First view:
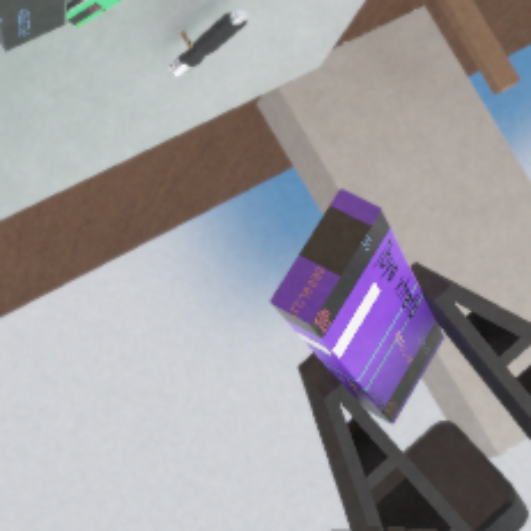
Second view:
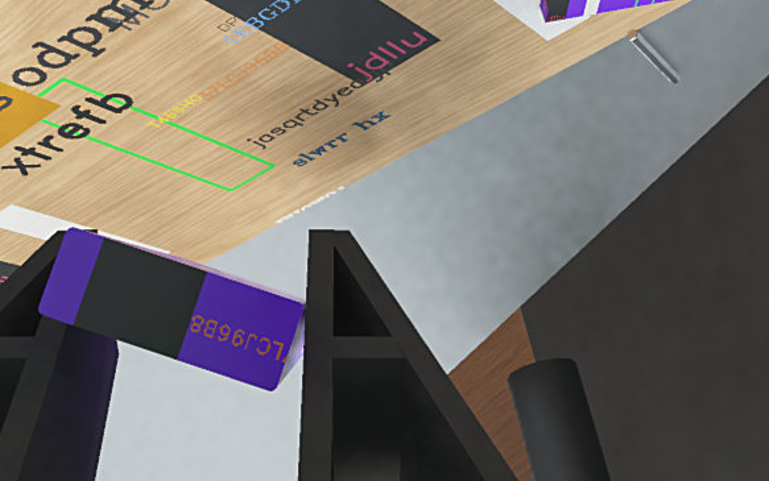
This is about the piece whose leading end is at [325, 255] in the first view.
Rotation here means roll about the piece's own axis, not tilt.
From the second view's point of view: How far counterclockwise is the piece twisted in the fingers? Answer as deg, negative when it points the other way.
-18
